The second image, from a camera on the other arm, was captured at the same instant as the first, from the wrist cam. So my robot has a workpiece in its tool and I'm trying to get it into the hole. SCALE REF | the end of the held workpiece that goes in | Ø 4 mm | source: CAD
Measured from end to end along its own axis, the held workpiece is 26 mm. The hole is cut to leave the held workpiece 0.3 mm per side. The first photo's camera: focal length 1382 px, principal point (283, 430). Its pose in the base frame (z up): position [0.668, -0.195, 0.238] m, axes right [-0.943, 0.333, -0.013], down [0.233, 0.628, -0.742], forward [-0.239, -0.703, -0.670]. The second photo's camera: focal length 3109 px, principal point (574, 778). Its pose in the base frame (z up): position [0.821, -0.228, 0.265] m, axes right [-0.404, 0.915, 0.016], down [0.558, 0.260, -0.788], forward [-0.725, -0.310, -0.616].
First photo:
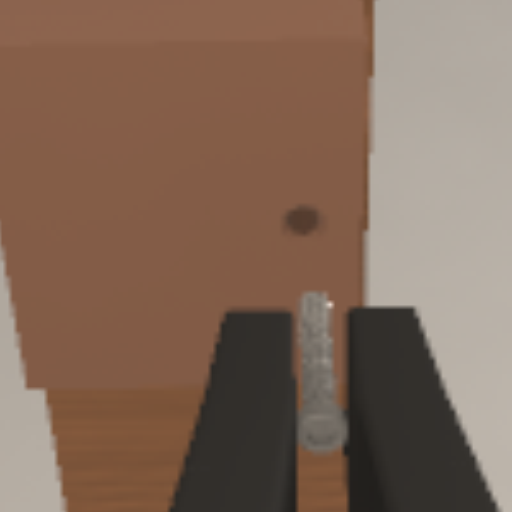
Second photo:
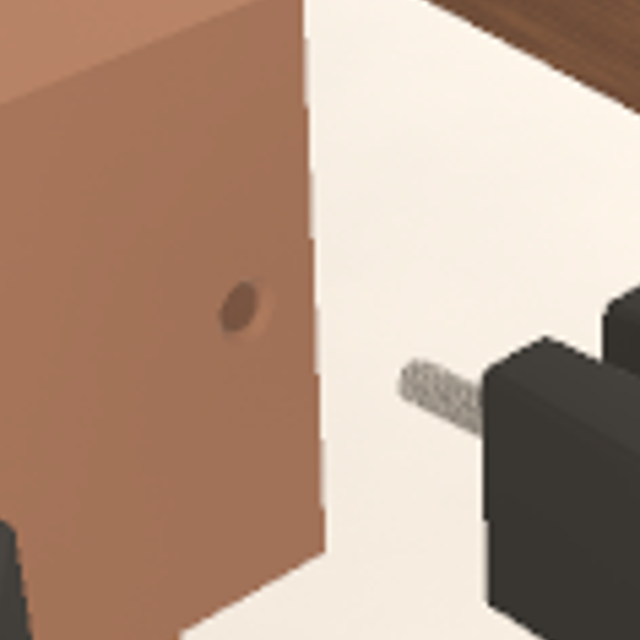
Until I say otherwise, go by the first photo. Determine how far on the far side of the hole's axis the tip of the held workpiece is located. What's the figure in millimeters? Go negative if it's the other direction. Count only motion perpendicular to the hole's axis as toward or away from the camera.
-1
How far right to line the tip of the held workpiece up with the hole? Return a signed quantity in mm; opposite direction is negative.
-1
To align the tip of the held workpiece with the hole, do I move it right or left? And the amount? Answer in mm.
Left, 1 mm
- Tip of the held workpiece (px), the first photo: (313, 303)
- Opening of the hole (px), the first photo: (303, 224)
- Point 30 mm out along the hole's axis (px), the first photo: (310, 358)
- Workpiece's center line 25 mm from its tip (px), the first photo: (321, 431)
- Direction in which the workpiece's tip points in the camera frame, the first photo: [-0.02, -0.67, 0.74]
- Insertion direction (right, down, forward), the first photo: [-0.02, -0.67, 0.74]
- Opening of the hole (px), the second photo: (246, 311)
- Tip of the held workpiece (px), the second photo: (412, 378)
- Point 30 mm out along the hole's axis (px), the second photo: (494, 436)
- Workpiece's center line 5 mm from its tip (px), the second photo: (455, 399)
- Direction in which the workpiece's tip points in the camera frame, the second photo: [-0.74, -0.42, 0.52]
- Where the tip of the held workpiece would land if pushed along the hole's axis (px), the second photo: (252, 298)
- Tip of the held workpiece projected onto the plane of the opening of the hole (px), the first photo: (309, 218)
